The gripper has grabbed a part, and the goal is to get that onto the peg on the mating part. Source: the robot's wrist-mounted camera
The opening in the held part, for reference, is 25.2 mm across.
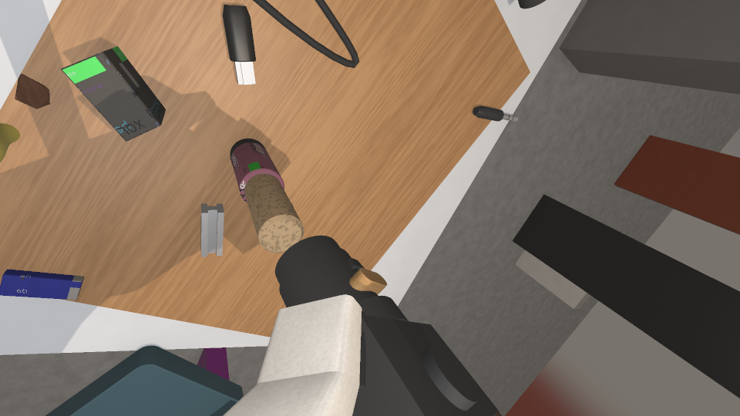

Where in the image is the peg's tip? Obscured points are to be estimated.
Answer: (282, 236)
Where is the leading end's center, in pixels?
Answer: (308, 260)
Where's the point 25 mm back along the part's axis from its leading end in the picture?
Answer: (334, 306)
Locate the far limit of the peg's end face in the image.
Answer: (289, 249)
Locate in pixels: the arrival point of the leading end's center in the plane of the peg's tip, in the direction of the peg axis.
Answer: (289, 222)
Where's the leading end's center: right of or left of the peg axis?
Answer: right
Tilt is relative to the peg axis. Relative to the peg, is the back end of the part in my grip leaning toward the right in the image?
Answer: Yes
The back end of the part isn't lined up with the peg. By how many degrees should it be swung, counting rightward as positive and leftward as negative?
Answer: -3.9°
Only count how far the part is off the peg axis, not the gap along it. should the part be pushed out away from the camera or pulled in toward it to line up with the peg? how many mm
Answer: pushed out away from the camera, 6.1 mm
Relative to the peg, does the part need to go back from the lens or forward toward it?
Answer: Back from the lens, 6.1 mm.
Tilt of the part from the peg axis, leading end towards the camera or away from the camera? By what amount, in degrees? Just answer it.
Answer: 11.9 deg towards
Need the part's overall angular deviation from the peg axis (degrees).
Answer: 12.5
